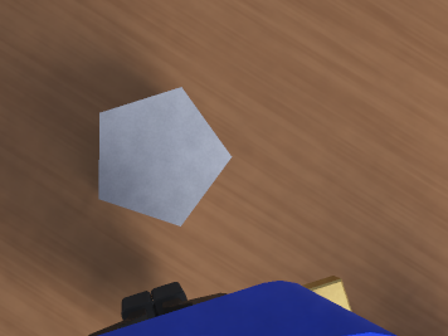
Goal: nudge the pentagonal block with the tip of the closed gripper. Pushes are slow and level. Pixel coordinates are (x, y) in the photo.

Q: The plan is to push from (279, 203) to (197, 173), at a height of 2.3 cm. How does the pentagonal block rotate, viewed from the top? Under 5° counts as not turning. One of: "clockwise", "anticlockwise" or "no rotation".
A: no rotation
